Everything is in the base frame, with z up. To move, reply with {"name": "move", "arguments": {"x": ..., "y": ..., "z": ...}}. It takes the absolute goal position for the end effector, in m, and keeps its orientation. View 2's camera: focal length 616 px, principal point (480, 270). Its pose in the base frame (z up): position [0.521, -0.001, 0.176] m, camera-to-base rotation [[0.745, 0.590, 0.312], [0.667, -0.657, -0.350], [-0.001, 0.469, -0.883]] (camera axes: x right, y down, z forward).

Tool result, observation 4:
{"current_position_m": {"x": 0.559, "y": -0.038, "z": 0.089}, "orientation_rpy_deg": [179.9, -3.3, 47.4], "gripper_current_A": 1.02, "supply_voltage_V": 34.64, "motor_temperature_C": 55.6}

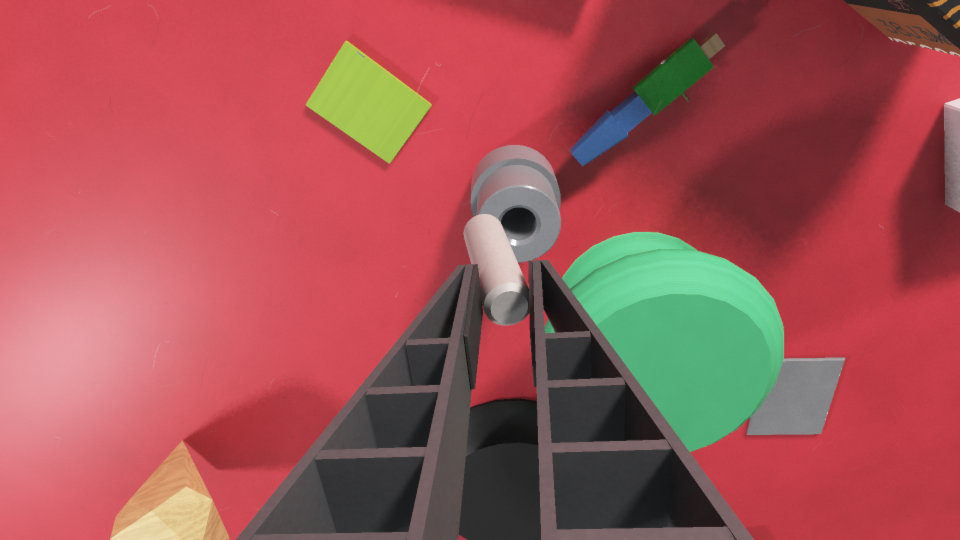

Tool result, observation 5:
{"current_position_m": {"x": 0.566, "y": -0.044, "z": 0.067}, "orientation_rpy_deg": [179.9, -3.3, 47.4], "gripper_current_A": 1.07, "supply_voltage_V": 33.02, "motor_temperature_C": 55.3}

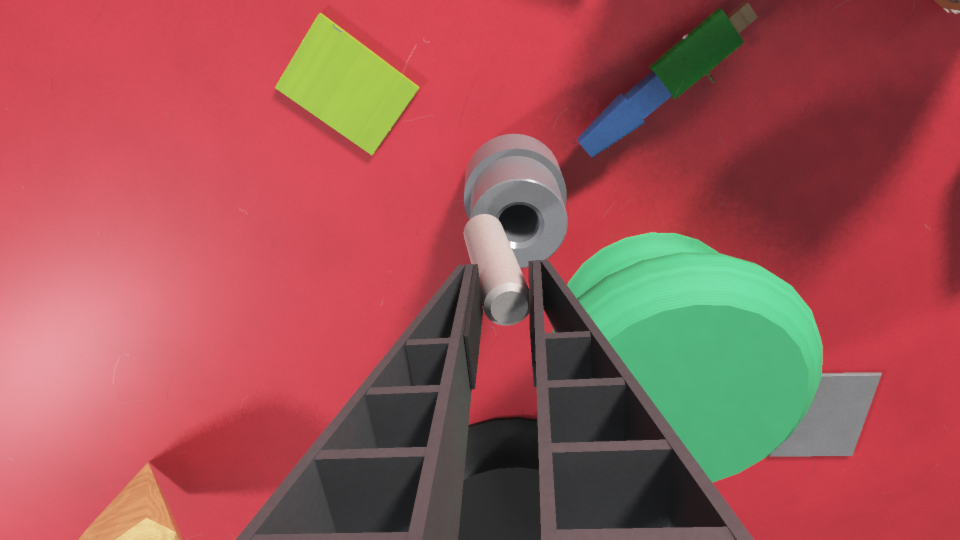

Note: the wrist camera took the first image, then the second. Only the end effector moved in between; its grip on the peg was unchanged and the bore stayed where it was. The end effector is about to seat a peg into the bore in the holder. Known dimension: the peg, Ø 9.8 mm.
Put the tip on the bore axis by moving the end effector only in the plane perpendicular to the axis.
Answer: {"name": "move", "arguments": {"x": 0.573, "y": -0.038, "z": 0.067}}

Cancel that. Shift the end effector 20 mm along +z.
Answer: {"name": "move", "arguments": {"x": 0.566, "y": -0.044, "z": 0.087}}
